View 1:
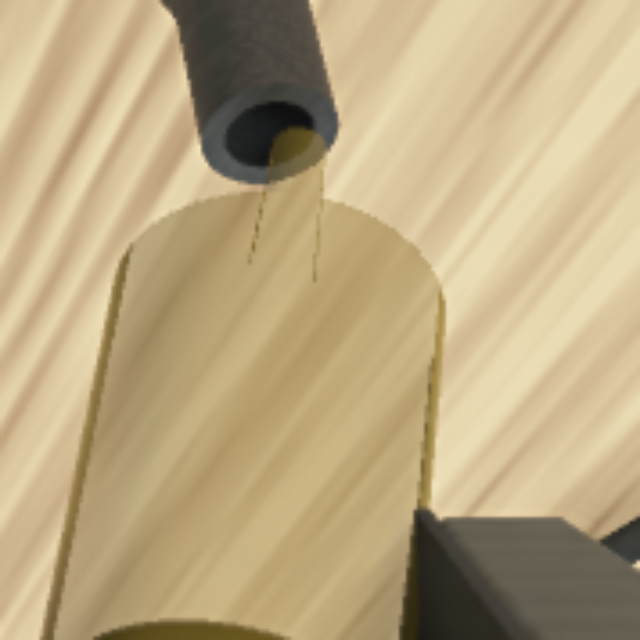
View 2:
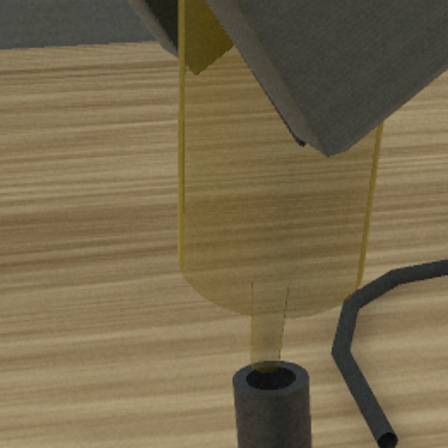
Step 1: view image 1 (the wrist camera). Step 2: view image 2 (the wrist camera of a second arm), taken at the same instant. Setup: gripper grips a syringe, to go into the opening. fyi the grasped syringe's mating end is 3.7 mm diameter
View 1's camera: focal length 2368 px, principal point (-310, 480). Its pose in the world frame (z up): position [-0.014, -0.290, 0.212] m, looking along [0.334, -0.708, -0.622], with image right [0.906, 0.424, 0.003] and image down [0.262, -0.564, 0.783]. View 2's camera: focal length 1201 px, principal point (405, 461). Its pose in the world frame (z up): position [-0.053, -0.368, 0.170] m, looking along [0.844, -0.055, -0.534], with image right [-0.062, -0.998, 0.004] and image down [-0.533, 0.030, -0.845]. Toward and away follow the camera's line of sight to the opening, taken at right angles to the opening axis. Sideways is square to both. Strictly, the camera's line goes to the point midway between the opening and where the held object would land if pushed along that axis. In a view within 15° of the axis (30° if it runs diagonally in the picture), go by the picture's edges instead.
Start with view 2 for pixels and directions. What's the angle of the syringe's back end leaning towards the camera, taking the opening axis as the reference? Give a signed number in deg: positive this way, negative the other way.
+14
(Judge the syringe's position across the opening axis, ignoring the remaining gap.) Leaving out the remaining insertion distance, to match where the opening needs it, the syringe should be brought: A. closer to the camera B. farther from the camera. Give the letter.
A
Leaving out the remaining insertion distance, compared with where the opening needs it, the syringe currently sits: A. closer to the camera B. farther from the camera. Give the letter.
B
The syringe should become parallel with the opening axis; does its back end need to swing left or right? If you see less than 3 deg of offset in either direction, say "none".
left
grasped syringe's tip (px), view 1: (299, 147)
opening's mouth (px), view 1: (269, 134)
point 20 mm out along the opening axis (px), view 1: (328, 400)
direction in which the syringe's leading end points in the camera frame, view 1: [0.25, -0.76, 0.59]
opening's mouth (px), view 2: (270, 378)
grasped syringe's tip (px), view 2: (264, 363)
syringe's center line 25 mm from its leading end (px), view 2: (279, 149)
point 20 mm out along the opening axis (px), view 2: (258, 190)
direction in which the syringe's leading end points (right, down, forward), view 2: [-0.13, 0.70, 0.70]
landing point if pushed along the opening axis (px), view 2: (265, 371)
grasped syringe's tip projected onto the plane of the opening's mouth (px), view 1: (296, 135)
